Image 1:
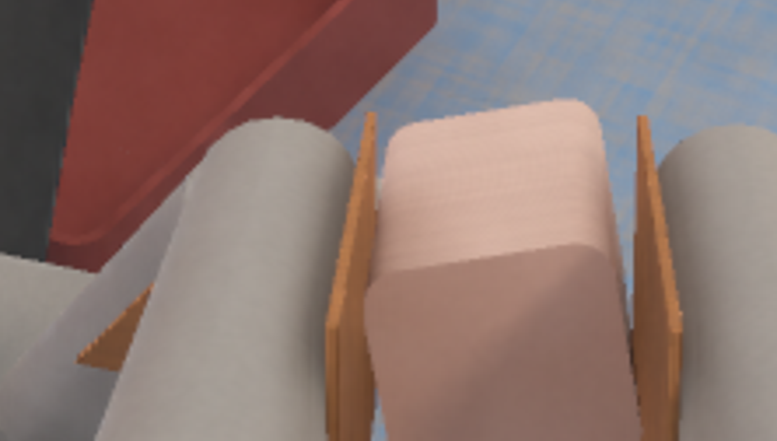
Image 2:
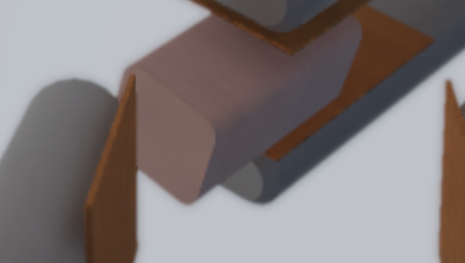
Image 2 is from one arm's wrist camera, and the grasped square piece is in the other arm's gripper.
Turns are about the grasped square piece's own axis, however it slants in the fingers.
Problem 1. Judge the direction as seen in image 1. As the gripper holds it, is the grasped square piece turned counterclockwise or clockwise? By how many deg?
10° counterclockwise
